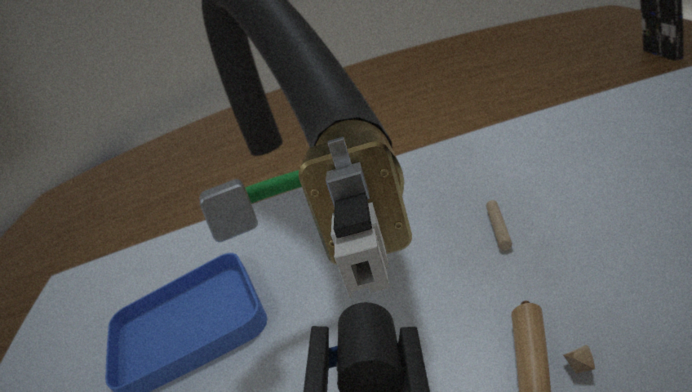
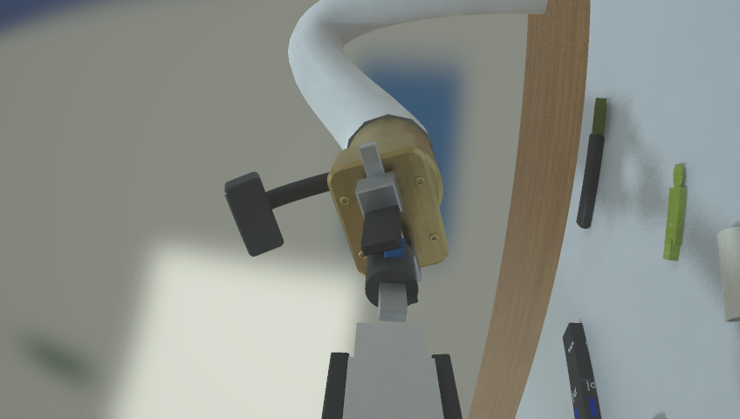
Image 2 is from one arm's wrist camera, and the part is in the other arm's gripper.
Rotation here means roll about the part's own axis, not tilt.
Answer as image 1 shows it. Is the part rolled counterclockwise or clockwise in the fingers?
Counterclockwise
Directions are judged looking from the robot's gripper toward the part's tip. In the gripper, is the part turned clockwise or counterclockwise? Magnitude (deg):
Counterclockwise, 21 deg
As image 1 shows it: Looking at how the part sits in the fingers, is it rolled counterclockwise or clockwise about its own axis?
Counterclockwise
